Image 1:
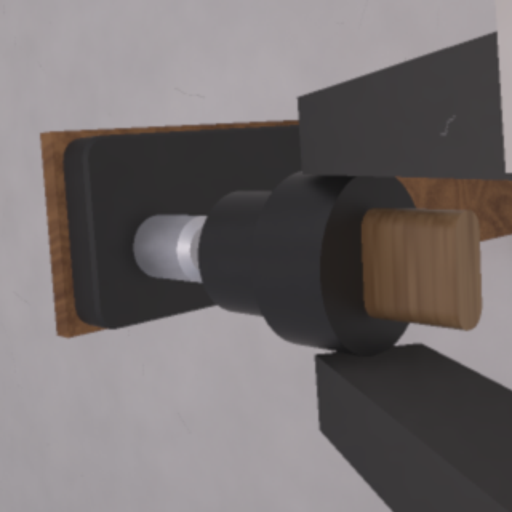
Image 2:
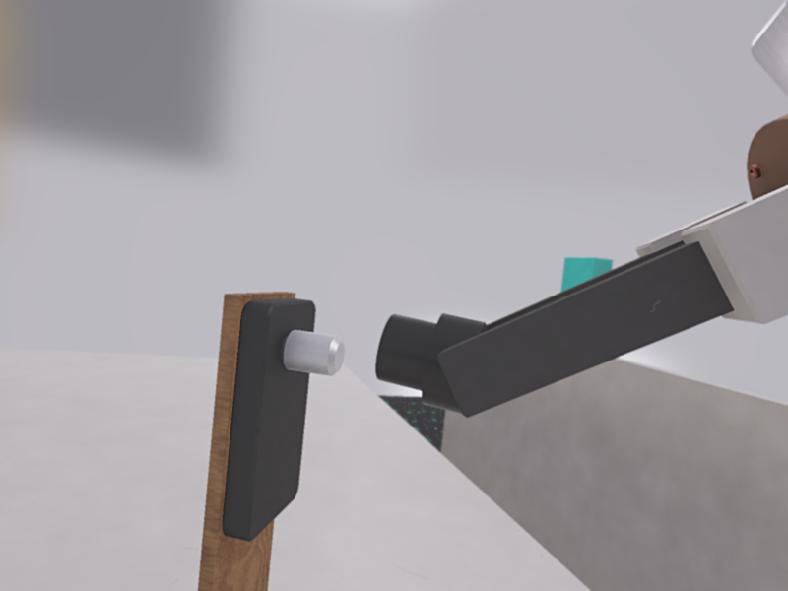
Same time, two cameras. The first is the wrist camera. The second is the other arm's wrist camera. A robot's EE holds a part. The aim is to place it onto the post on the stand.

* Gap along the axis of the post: 16.8 mm

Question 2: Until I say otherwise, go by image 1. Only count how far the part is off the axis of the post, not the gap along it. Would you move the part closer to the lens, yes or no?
No

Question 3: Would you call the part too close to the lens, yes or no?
Yes
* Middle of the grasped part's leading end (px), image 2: [386, 346]
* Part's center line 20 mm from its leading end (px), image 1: [319, 258]
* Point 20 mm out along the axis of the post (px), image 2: [392, 364]
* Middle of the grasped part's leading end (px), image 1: [239, 251]
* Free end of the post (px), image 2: [339, 356]
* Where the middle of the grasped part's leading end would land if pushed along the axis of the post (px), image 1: [188, 248]
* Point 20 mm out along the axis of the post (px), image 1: [271, 253]
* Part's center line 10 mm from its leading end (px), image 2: [413, 353]
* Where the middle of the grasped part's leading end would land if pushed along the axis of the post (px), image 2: [342, 340]
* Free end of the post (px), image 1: [209, 249]

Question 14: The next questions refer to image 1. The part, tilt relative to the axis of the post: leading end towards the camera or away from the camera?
Towards

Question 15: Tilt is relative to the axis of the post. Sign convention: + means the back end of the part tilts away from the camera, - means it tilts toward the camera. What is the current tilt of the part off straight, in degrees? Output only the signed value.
+6

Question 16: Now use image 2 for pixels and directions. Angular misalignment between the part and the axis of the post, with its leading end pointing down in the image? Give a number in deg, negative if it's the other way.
-6

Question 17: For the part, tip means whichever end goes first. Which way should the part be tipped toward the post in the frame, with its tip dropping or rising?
dropping
